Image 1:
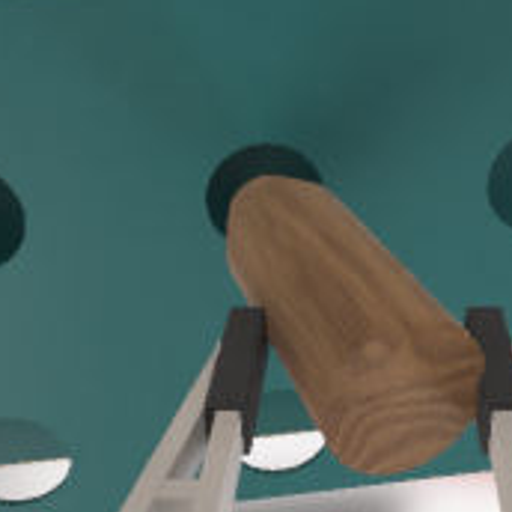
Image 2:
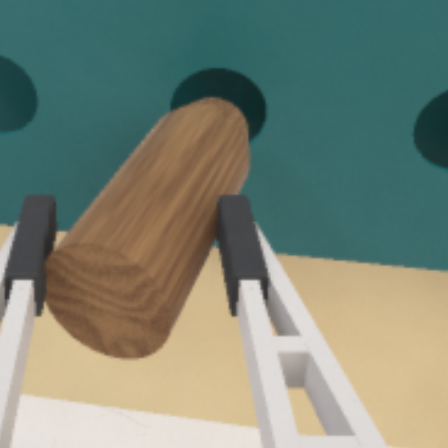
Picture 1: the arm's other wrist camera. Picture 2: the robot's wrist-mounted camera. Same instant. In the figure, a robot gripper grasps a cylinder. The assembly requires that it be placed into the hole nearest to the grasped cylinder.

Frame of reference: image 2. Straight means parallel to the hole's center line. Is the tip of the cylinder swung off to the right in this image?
Yes.
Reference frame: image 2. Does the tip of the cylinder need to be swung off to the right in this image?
No.
